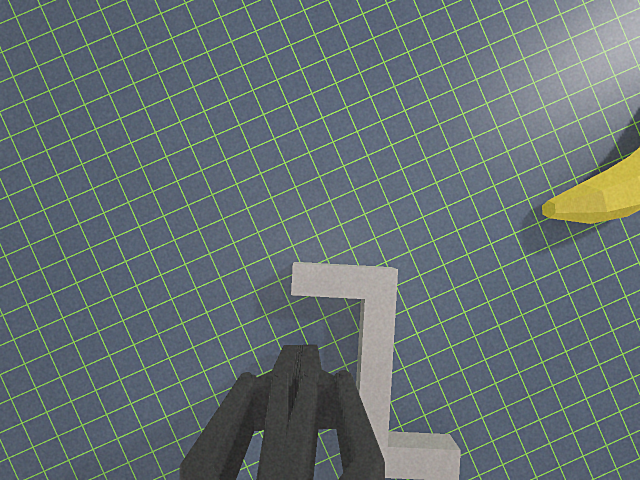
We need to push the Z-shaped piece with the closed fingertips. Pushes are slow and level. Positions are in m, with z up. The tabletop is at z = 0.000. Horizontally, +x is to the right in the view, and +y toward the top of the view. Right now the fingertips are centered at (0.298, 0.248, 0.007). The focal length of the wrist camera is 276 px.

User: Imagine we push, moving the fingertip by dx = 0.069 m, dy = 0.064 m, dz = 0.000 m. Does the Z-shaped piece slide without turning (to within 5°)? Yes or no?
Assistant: No

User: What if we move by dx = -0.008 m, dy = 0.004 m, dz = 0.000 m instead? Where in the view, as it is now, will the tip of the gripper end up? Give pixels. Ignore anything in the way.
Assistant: (286, 354)

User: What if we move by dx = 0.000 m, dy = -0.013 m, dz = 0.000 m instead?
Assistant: (300, 382)
